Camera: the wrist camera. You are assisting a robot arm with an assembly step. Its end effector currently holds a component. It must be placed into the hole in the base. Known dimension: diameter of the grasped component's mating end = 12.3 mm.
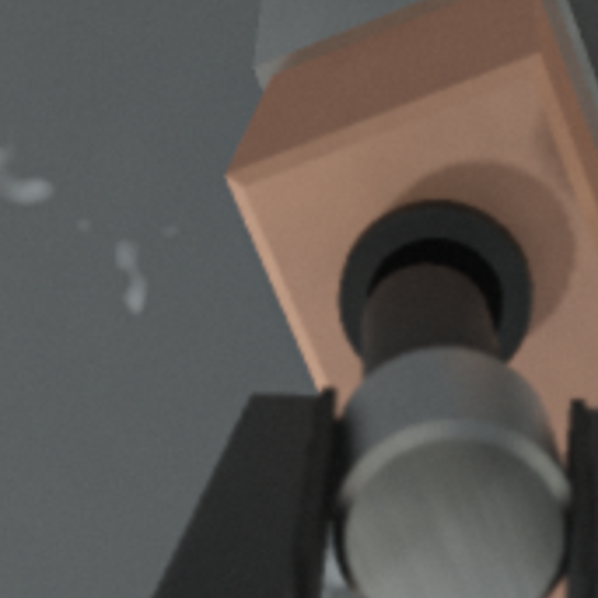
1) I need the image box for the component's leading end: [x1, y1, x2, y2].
[362, 264, 489, 385]
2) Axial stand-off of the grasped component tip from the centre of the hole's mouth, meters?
0.0083 m
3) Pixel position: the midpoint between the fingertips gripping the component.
[451, 442]
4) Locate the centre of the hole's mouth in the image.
[435, 304]
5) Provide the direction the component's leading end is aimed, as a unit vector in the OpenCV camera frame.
[0.00, -0.39, 0.92]
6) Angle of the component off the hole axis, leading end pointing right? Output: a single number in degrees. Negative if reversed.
-4
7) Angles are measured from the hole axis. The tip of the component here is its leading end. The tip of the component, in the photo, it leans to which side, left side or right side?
left
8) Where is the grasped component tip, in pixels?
[426, 325]
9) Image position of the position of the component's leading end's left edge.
[362, 322]
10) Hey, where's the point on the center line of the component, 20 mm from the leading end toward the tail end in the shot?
[436, 406]
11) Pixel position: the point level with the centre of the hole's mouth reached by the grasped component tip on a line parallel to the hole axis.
[428, 297]
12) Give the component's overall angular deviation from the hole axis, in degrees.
4
